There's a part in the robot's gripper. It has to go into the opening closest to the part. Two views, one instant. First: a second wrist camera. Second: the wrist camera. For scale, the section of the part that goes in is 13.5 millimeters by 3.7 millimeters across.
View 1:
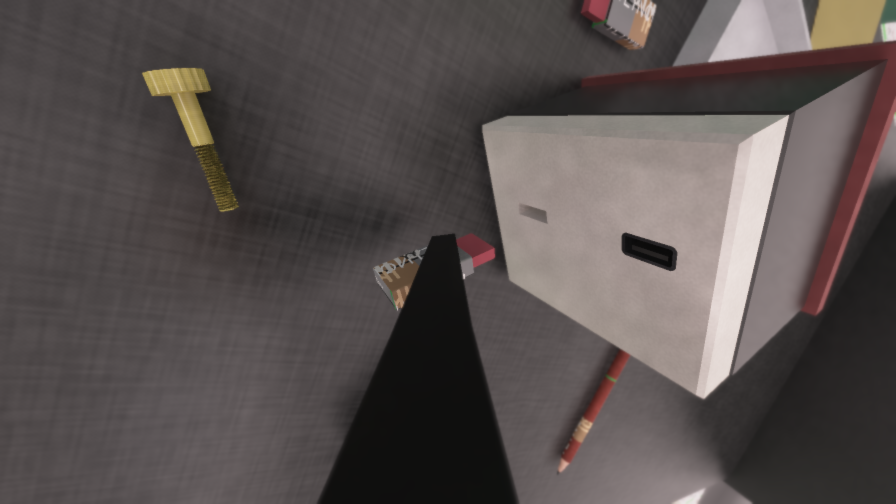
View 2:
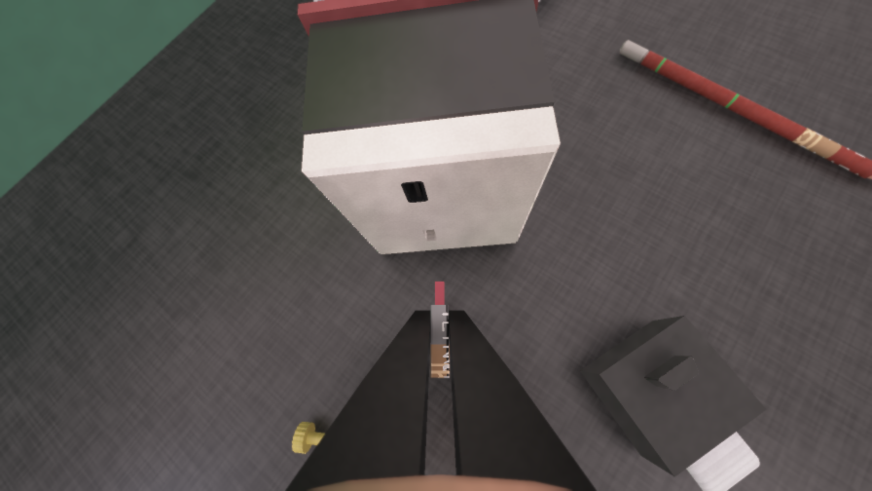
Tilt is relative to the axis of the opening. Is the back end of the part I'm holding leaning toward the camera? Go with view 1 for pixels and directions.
Yes.

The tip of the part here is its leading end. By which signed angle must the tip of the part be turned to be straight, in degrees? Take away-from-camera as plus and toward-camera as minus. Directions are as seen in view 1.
-2°

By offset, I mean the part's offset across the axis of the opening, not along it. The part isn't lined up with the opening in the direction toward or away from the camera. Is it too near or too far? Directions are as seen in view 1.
Too far

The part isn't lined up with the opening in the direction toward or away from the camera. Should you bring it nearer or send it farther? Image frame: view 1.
Nearer

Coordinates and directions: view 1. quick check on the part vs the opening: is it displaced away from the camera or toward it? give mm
away from the camera, 1.5 mm

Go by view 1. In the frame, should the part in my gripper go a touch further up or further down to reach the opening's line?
up

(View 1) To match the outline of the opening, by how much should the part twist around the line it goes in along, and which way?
Anticlockwise, 5°.

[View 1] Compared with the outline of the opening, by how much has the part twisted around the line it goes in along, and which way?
Clockwise, 5°.

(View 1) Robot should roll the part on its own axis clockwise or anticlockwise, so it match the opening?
anticlockwise

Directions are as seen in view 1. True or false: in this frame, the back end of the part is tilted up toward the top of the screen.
True

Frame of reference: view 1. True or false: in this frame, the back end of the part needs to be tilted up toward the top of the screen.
False
